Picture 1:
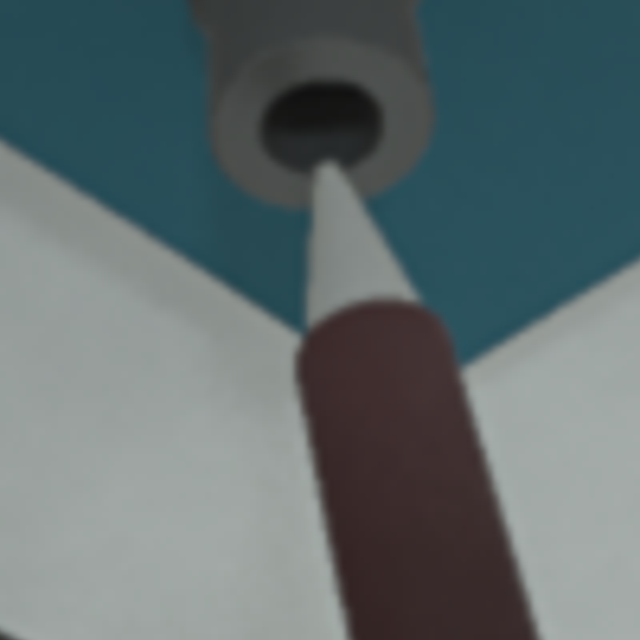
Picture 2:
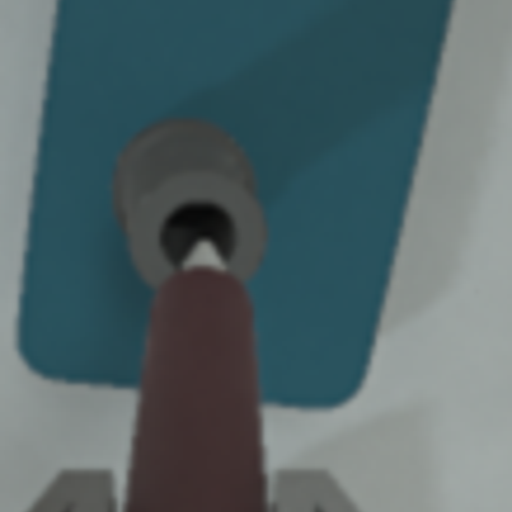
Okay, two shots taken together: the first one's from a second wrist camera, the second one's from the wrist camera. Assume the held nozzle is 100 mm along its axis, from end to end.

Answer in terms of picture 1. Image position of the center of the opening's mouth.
(322, 128)

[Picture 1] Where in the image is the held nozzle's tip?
(327, 172)

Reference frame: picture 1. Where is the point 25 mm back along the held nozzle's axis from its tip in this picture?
(370, 347)

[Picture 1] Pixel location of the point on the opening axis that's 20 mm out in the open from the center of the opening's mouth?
(338, 270)

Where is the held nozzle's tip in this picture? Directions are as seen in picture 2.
(204, 248)

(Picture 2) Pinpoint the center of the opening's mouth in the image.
(198, 238)

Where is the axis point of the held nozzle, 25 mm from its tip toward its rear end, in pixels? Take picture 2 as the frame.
(202, 309)

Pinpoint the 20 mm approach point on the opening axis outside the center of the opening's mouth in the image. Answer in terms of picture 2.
(212, 280)

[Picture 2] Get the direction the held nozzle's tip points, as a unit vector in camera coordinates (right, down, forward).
[-0.01, -0.53, 0.85]

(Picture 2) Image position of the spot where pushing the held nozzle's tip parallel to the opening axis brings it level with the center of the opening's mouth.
(200, 236)

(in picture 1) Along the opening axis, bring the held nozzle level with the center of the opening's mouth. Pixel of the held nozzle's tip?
(323, 131)

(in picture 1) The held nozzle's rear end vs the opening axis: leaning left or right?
right

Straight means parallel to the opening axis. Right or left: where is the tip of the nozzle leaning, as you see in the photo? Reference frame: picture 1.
left

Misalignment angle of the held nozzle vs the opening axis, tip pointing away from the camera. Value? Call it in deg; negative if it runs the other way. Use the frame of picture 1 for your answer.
5
